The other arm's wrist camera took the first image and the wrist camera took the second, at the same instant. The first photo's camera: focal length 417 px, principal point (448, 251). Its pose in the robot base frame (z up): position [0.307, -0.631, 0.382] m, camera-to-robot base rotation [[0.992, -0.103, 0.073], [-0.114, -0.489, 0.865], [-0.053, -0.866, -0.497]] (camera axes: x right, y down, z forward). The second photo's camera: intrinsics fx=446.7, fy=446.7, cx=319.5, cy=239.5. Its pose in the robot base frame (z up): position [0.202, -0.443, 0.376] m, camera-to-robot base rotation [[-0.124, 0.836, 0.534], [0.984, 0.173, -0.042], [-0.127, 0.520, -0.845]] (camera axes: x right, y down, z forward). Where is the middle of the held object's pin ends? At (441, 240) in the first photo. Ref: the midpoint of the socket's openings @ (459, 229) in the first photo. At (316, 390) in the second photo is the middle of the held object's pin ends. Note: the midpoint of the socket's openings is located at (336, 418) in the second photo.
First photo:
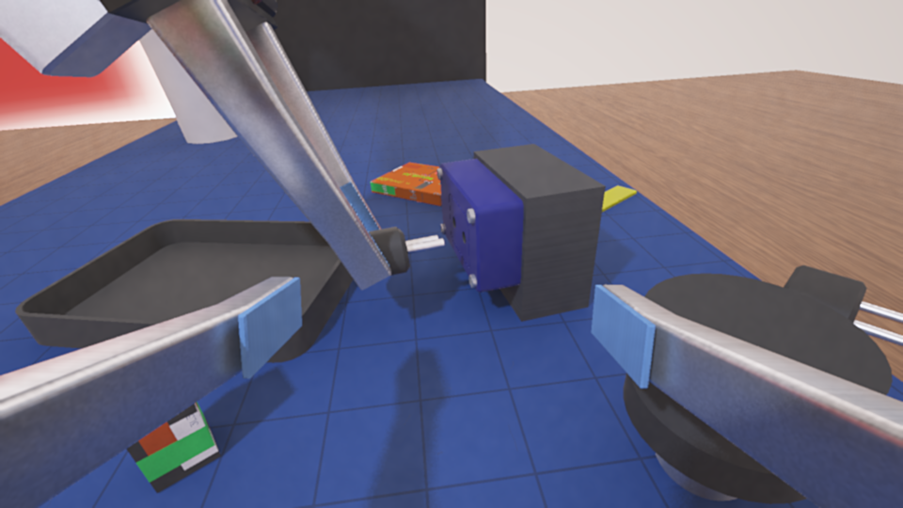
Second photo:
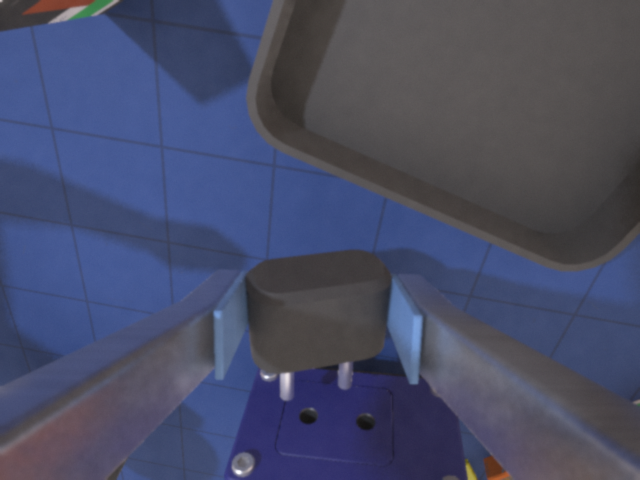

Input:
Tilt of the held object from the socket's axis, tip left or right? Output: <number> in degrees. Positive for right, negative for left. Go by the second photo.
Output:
-2
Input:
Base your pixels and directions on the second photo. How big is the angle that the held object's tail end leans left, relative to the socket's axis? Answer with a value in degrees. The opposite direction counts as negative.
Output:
-2
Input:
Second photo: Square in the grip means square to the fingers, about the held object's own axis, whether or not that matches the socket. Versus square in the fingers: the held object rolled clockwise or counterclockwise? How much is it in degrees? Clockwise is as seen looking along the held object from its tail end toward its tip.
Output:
counterclockwise, 15°
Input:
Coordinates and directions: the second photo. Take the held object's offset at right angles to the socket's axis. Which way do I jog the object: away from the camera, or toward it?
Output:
toward
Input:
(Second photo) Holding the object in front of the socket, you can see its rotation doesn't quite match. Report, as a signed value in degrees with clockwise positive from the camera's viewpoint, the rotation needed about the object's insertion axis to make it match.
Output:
+22 degrees
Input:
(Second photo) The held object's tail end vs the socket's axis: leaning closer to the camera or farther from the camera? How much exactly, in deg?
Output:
farther, 2°
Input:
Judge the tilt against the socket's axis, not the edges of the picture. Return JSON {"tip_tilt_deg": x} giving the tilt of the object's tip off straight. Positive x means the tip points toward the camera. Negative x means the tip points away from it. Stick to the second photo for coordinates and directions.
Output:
{"tip_tilt_deg": 2}
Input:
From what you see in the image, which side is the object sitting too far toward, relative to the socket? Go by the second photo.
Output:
The left
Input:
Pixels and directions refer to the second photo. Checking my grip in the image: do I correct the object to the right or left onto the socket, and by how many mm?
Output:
Right, 6.6 mm
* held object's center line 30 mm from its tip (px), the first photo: (383, 251)
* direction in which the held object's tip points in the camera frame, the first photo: [0.97, -0.19, 0.15]
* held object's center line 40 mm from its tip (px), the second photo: (318, 289)
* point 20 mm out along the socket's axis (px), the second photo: (337, 377)
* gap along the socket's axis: 11.5 mm
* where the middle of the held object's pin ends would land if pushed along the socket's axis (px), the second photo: (317, 413)
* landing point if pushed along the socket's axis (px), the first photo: (462, 237)
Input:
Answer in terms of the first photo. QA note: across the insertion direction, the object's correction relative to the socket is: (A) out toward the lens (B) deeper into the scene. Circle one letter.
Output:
B
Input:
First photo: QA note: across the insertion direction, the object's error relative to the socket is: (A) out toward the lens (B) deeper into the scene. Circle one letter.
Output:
A
